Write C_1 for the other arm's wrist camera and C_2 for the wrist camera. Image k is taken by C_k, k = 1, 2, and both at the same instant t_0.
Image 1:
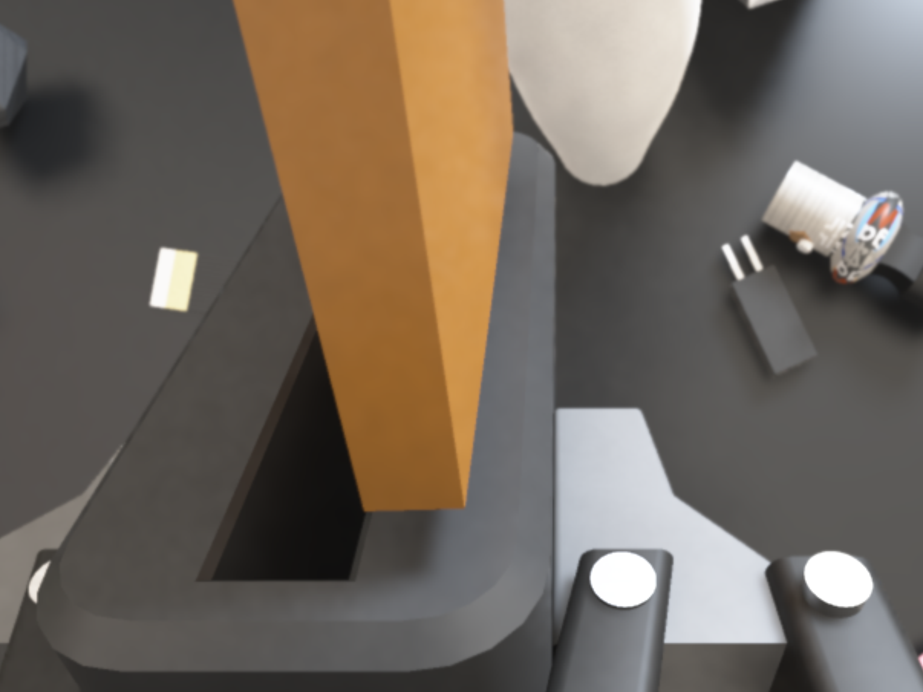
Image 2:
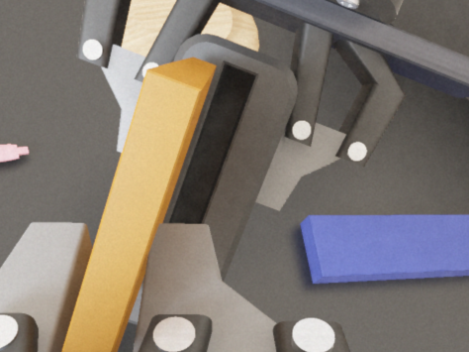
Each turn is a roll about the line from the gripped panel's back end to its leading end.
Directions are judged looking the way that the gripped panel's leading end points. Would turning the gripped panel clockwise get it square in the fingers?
no
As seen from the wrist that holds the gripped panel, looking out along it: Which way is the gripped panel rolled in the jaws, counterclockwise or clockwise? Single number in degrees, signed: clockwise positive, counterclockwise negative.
20
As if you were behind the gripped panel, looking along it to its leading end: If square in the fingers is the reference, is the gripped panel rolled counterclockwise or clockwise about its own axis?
clockwise
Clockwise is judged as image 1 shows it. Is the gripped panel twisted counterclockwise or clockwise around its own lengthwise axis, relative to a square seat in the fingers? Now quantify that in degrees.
20° clockwise
